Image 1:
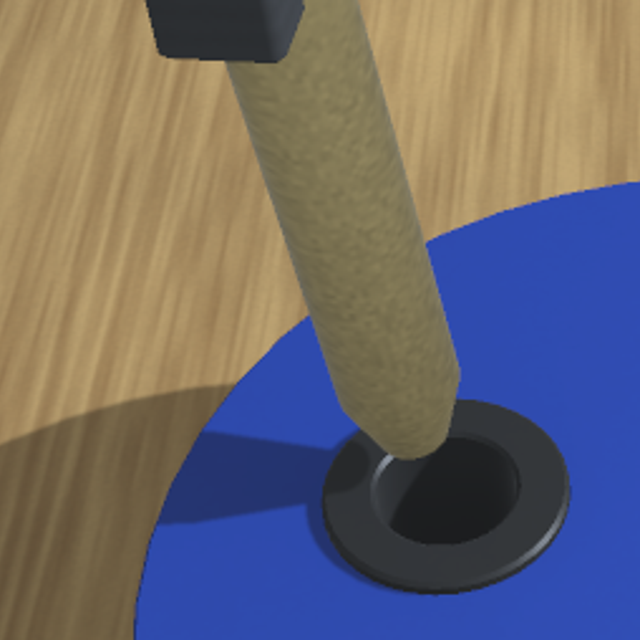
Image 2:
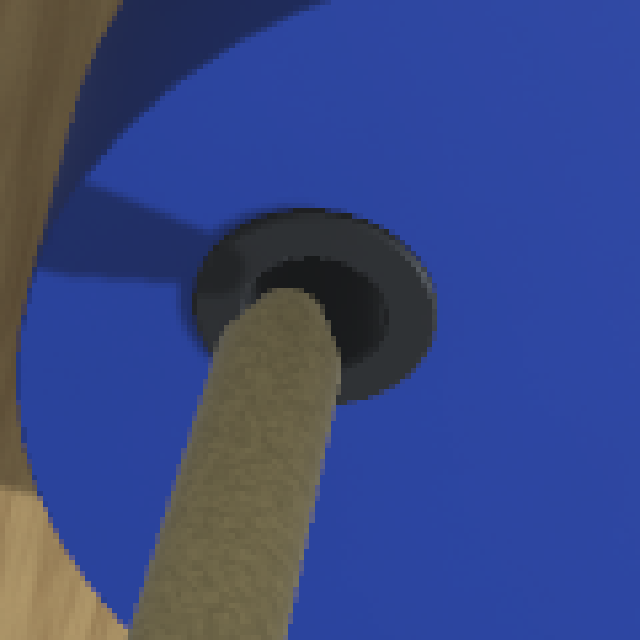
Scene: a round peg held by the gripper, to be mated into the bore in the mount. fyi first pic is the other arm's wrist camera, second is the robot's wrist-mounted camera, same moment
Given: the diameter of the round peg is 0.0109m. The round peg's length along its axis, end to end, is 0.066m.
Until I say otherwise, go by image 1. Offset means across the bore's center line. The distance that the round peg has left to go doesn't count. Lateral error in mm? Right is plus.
-2.2 mm
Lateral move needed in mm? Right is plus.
2.2 mm
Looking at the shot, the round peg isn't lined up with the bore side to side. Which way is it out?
Left
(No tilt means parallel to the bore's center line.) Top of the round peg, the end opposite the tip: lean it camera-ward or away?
Camera-ward
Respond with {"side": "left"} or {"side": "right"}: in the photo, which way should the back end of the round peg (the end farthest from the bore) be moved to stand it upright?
{"side": "right"}
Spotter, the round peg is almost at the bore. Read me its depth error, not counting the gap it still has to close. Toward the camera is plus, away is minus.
-3.1 mm
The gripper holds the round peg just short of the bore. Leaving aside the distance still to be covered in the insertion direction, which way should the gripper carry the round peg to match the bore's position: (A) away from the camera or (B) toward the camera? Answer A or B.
B
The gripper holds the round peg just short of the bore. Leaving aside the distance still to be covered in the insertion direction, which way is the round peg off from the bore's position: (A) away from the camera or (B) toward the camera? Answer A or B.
A
